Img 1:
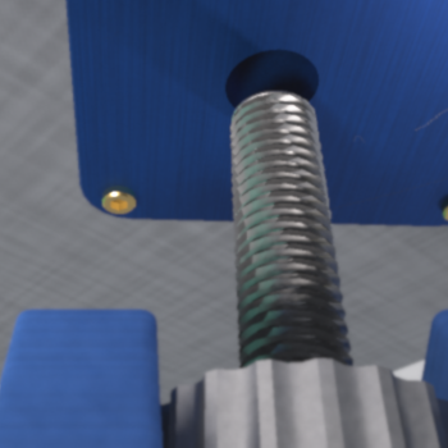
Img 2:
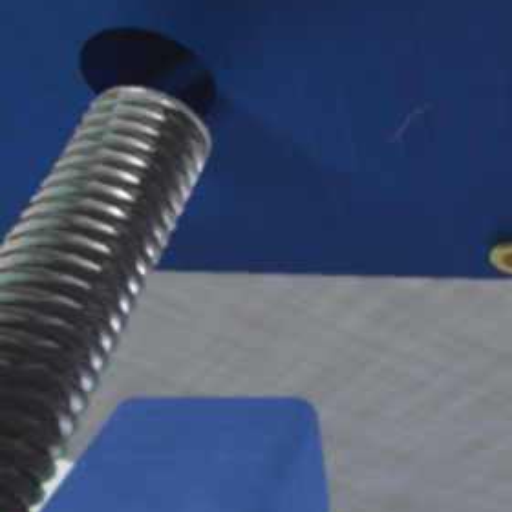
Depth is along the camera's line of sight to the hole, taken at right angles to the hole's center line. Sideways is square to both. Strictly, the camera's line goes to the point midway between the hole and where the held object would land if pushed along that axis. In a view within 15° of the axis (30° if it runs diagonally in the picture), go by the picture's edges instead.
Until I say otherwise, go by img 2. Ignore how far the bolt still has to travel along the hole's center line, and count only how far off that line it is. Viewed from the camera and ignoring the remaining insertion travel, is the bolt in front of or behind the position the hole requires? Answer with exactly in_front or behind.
behind
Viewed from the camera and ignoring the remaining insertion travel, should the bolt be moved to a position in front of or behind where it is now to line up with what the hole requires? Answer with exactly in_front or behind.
in_front
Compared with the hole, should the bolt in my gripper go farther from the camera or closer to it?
It should go closer to the camera.
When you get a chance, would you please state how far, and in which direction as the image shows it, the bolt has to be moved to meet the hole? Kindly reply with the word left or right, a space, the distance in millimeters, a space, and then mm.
left 2.0 mm
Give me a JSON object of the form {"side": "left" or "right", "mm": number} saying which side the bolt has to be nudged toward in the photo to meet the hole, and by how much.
{"side": "left", "mm": 2.0}
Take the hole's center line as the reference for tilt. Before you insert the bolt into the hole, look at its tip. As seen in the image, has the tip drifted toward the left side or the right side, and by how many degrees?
The right side, 3 degrees
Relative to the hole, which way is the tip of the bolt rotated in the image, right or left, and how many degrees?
Right, 3 degrees
